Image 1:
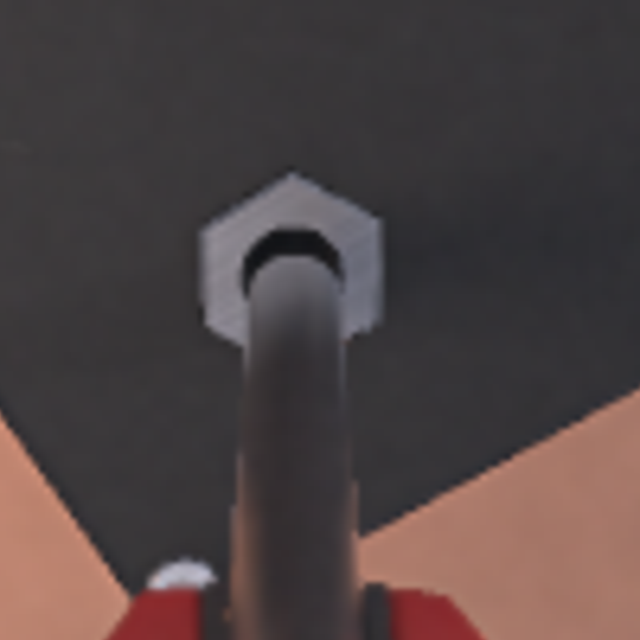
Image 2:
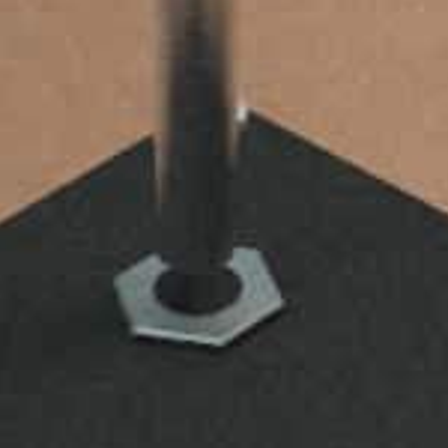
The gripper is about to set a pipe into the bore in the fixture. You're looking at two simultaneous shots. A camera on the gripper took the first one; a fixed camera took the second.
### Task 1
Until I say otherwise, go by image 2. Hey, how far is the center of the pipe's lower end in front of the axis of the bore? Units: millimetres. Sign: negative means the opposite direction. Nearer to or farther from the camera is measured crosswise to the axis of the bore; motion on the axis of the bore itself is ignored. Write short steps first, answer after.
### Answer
Image 2: tip at (194, 247), bore at (197, 287)
Image 1: tip at (293, 301), bore at (291, 277)
Let g be the gap along the axis, d the offset away from image 2's camera, and s the offset to the right in image 2
s ≈ -0.1 mm
In image 2 it looks 3.8 mm out along the axis: 0.79 g + 0.61 d = 3.8
In image 1 it looks 1.9 mm out along the axis: 0.33 g + 0.89 d - 0.31 s = 1.9
Solving: g = 4.5 mm, d = 0.4 mm
Answer: -0.4

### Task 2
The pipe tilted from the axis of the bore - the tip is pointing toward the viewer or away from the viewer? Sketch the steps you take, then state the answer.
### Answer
If it were straight, the pipe would be seen about 53° from end-on
It's seen about 51° from end-on
Its rear end leans 53 - 51 = 2° toward the viewer, so its tip points away from the viewer
Answer: away

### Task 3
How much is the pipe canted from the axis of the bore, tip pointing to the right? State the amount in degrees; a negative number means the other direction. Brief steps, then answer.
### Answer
Tip at (194, 247)
20 mm back along its center line: (196, 71)
If it were straight, that would be at (185, 67)
The difference has a component of 10.9 px to the right
At about 11.3 px/mm, that's 10.9 / 11.3 = 1.0 mm
Its rear end leans asin(1.0 / 20) = 3° that way, so its tip points to the left
Answer: -3
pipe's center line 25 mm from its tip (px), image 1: (294, 414)
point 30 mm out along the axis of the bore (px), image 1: (309, 425)
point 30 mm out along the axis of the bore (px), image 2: (183, 16)
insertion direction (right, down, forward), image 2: [0.07, 0.82, 0.57]
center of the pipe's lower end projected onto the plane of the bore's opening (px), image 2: (196, 285)
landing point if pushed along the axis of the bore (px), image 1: (291, 282)

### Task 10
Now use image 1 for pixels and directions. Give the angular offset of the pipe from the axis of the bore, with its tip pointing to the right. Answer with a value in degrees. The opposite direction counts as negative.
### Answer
2

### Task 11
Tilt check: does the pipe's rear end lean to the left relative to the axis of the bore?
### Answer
yes
